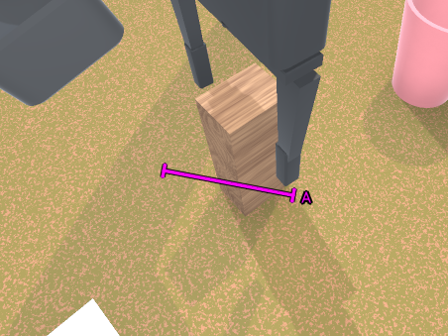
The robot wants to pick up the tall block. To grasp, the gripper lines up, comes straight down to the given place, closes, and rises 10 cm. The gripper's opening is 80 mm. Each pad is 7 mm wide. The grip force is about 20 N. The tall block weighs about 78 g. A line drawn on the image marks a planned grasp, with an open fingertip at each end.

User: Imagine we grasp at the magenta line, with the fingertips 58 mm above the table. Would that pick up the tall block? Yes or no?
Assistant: No
